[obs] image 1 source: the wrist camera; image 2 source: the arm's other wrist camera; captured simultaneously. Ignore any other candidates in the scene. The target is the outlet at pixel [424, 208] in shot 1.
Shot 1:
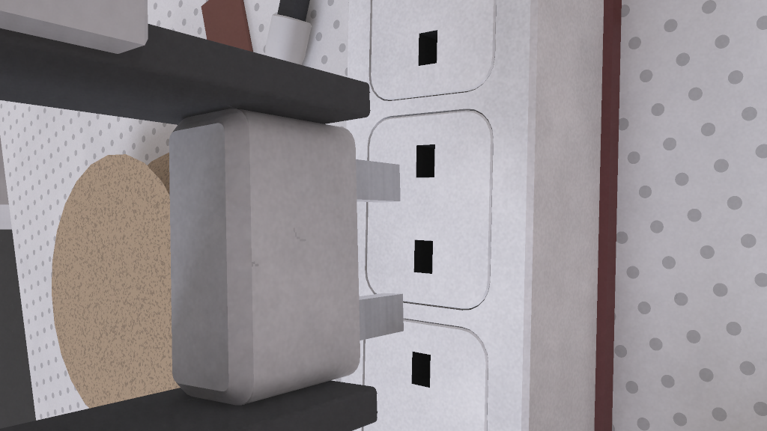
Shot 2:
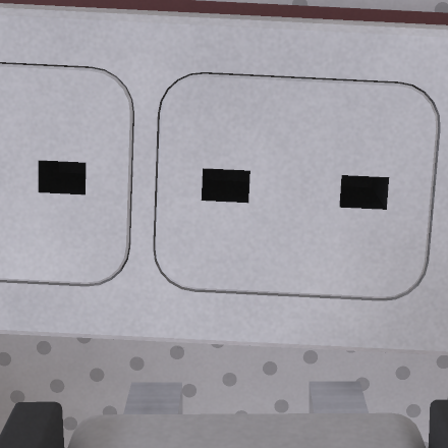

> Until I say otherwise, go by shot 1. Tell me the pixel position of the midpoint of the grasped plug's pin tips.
(393, 247)
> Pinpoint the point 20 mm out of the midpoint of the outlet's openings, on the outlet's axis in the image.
(367, 207)
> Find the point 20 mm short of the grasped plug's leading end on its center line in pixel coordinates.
(314, 251)
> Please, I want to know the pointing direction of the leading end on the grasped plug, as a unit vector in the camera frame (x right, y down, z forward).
[0.60, 0.01, 0.80]
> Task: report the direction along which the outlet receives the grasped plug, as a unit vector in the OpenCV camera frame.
[0.64, 0.01, 0.77]
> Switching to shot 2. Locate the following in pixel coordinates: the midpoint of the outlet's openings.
(295, 189)
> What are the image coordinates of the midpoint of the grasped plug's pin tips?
(245, 394)
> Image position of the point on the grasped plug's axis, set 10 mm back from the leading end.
(246, 435)
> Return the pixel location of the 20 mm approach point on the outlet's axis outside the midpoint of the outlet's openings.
(303, 219)
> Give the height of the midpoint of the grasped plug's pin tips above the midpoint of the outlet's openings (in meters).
0.0348 m
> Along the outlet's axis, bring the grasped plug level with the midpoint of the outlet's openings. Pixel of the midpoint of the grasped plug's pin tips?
(244, 302)
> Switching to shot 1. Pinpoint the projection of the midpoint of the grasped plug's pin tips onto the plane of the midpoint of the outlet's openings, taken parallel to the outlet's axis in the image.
(496, 243)
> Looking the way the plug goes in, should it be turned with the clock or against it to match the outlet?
With it
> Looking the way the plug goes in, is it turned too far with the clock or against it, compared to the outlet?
Against it
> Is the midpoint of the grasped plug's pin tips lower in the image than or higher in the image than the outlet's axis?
lower
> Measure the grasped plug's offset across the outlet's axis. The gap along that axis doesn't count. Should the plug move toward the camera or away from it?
away
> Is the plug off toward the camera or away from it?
toward
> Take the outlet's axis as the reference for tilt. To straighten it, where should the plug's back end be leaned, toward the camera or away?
It should be leaned away from the camera.
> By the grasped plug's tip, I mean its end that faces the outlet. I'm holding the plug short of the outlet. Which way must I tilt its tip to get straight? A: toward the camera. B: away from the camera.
A
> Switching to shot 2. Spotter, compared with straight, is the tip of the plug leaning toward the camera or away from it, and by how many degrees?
Toward the camera, 3°
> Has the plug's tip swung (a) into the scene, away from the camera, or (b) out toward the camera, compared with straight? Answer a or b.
b
